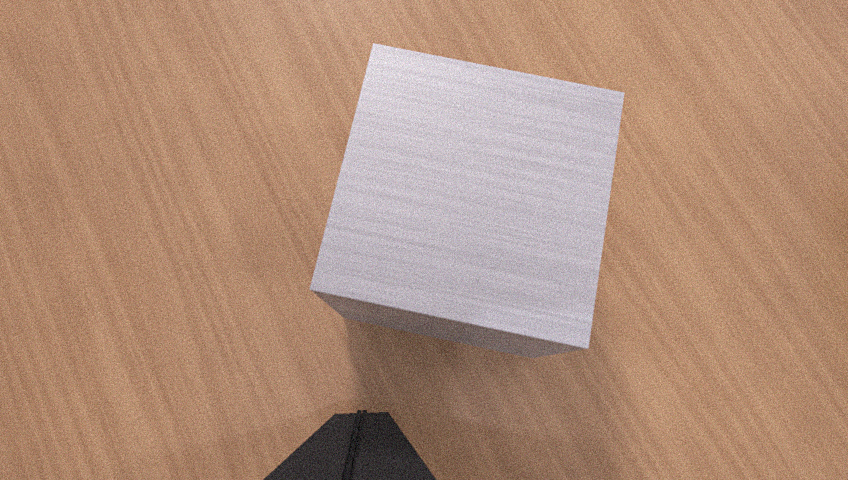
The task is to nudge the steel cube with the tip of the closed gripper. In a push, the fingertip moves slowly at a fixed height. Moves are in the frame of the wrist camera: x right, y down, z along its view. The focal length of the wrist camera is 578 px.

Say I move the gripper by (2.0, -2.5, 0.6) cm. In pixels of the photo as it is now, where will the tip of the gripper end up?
(470, 294)

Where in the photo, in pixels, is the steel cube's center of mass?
(463, 221)

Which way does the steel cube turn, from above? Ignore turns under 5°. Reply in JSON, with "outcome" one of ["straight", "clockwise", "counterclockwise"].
{"outcome": "counterclockwise"}
